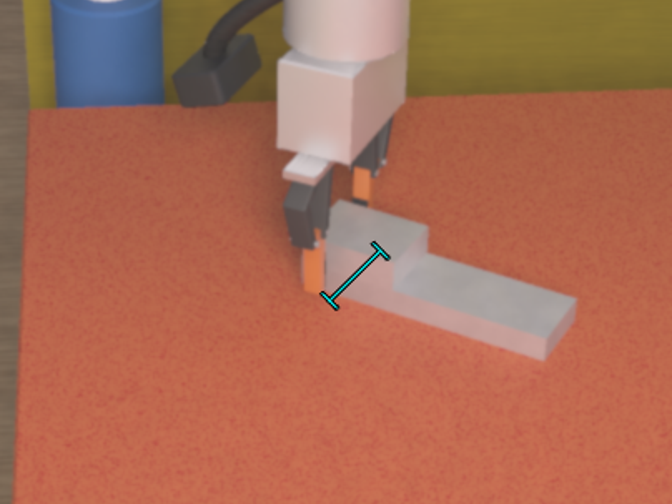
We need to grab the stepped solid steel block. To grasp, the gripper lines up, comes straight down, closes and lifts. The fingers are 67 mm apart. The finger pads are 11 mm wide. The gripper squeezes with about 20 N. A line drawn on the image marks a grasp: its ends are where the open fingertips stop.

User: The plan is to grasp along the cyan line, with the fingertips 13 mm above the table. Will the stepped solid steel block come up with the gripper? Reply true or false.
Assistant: false
